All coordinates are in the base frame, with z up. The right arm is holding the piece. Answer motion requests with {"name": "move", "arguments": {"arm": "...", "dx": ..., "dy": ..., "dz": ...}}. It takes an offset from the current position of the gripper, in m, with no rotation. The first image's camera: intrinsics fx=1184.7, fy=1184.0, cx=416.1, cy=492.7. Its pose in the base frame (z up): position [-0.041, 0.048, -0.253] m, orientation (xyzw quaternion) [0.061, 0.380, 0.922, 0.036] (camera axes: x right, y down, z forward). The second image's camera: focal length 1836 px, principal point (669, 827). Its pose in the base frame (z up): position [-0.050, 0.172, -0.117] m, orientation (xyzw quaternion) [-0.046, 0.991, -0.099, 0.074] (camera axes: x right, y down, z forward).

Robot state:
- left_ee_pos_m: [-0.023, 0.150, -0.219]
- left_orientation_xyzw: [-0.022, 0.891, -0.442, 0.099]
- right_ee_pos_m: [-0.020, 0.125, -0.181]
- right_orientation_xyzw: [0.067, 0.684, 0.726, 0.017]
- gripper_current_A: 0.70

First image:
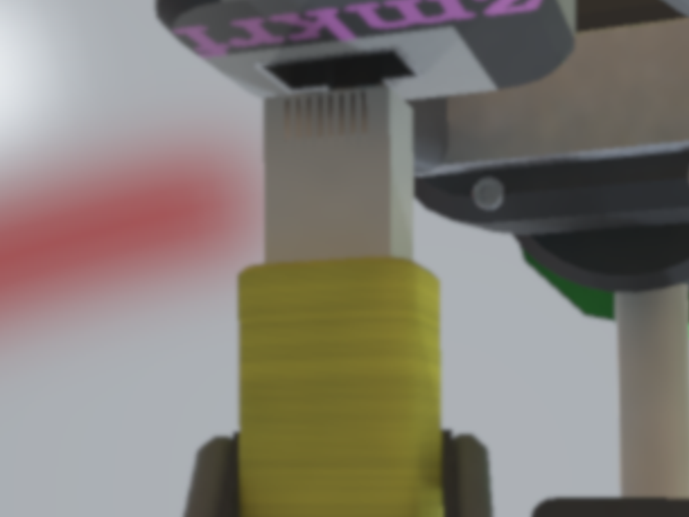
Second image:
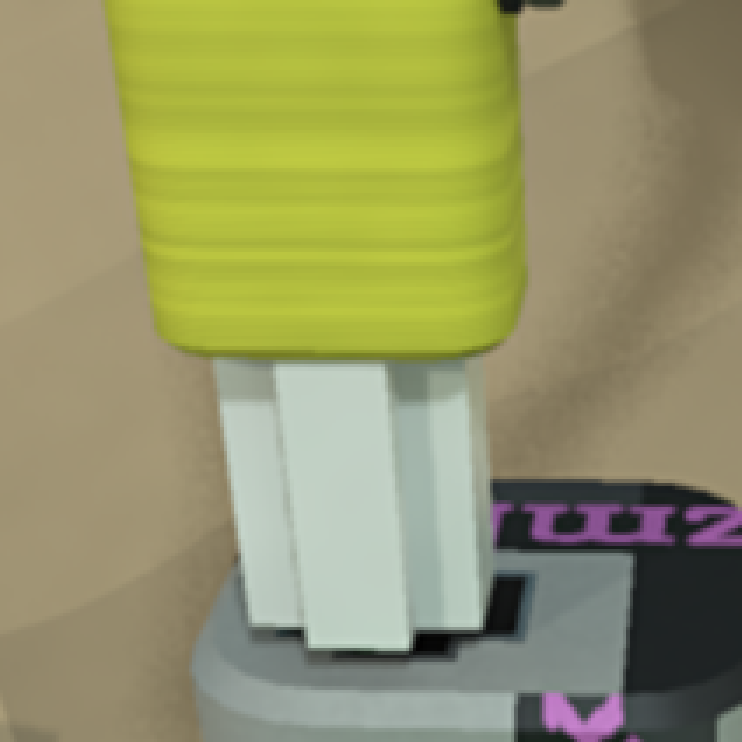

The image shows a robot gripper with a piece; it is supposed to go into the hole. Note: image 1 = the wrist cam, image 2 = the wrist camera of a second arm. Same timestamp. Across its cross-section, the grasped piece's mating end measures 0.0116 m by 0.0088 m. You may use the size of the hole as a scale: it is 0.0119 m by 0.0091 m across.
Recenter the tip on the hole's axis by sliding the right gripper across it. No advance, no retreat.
{"name": "move", "arguments": {"arm": "right", "dx": -0.001, "dy": -0.002, "dz": -0.002}}
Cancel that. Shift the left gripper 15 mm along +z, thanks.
{"name": "move", "arguments": {"arm": "left", "dx": 0.000, "dy": 0.000, "dz": 0.015}}
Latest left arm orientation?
[-0.022, 0.891, -0.442, 0.099]
